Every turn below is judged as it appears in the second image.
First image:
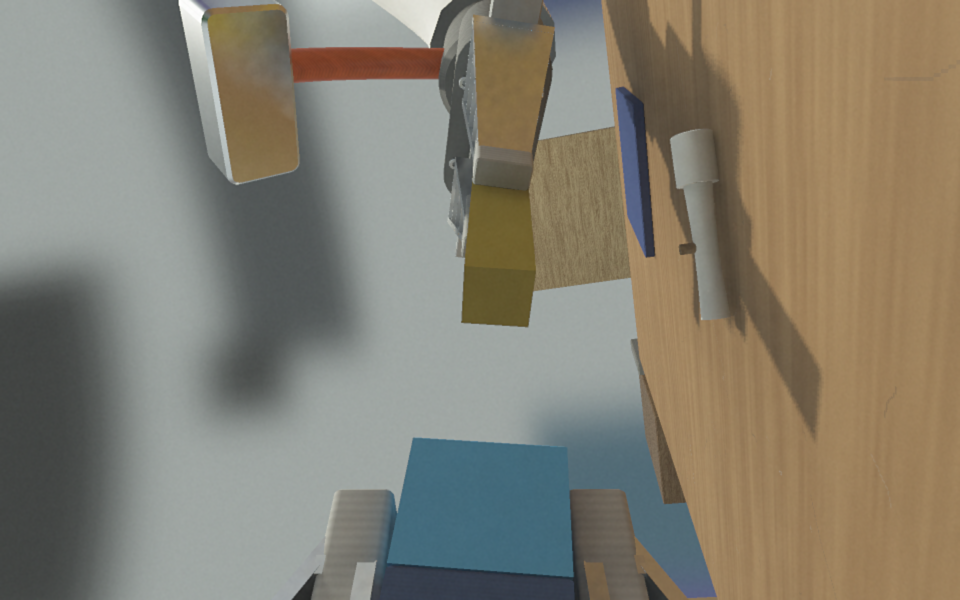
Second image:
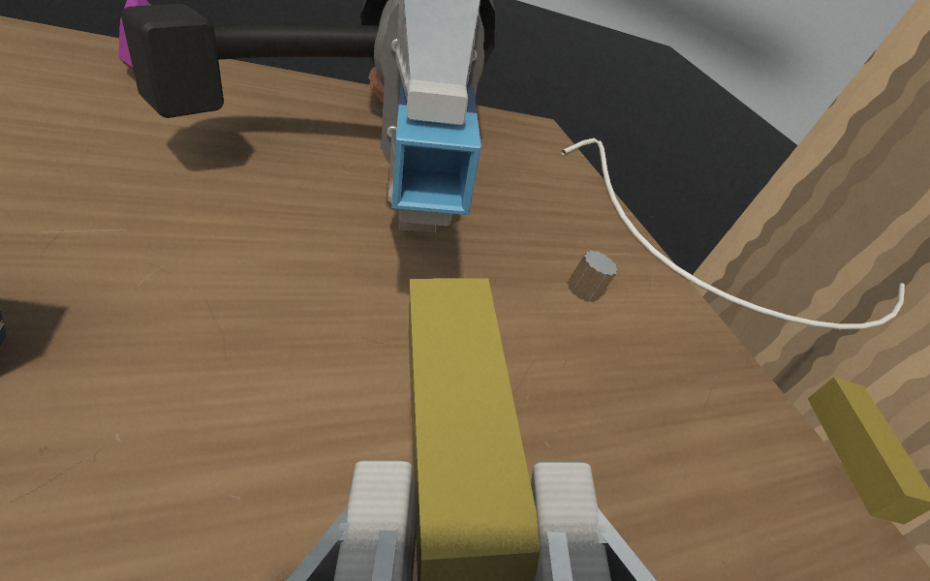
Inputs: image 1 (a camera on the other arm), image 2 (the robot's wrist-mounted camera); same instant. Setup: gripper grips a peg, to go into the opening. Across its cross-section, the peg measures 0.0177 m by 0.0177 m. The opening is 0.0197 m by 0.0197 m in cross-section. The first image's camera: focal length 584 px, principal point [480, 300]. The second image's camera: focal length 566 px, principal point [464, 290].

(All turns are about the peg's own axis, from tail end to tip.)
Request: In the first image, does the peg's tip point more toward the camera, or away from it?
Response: toward
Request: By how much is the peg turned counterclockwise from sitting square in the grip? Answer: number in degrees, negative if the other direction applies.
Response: -5
